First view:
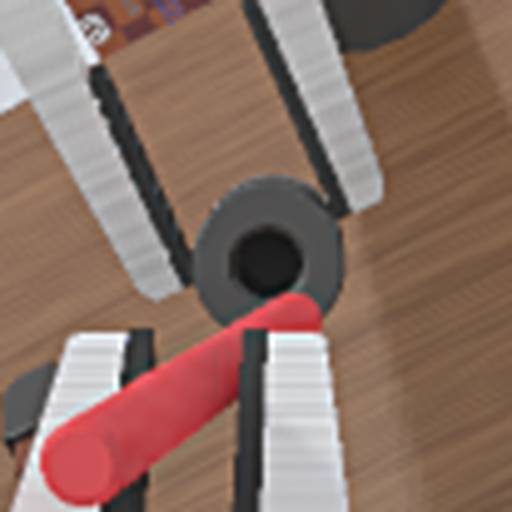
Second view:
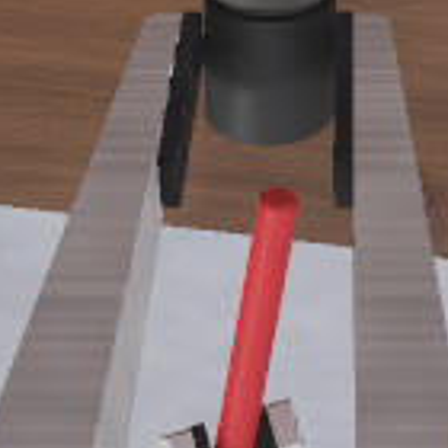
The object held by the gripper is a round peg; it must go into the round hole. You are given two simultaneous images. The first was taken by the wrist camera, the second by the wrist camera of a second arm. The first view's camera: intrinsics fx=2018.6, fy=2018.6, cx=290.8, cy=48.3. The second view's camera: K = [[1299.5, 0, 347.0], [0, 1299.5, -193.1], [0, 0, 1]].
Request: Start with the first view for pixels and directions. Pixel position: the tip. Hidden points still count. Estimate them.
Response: (295, 321)
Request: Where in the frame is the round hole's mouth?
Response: (268, 264)
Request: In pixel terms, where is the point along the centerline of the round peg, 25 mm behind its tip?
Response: (233, 362)
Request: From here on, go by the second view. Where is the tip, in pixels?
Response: (280, 195)
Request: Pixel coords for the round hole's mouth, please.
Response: (269, 111)
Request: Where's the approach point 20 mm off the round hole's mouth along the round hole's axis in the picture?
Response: (268, 263)
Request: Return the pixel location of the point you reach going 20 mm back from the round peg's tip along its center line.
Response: (253, 342)
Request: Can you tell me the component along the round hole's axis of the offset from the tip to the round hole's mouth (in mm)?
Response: 14
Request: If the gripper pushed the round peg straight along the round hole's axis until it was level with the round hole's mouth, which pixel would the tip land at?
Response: (280, 91)
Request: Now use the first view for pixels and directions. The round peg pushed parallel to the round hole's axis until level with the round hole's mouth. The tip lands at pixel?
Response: (297, 301)
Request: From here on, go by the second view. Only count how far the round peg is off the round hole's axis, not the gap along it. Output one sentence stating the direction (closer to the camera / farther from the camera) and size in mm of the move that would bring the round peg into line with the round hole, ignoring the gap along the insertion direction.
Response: Move it 4 mm closer to the camera.
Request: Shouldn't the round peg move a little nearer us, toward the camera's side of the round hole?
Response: Yes
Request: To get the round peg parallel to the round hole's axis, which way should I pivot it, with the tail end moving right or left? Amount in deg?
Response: 9 deg right
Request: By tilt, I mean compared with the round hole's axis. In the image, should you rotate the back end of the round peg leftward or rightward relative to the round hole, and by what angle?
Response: Rightward, 9°
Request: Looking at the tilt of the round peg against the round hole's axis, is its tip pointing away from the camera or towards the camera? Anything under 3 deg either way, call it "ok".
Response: away
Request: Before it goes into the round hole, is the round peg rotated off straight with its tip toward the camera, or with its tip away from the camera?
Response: It's rotated with its tip away from the camera.
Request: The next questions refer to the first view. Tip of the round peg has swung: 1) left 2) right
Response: 2
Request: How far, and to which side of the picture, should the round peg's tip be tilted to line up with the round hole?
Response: 10° to the left
